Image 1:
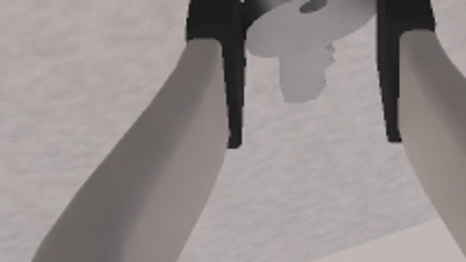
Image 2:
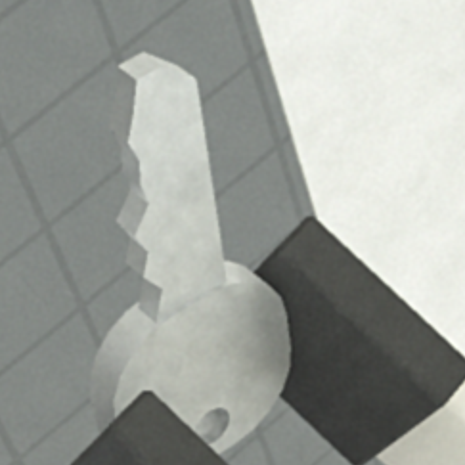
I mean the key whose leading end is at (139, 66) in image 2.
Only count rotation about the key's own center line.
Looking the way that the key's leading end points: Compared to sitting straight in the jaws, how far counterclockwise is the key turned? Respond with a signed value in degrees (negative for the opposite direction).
+16
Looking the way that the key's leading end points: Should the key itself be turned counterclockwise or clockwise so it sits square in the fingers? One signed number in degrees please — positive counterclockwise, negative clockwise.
-16
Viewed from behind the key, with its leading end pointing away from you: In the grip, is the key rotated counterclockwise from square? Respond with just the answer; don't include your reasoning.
yes
